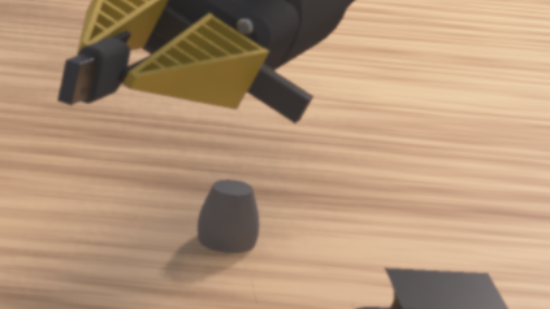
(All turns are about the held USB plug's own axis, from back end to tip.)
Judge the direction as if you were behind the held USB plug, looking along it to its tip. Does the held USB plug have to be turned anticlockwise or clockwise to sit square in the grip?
anticlockwise
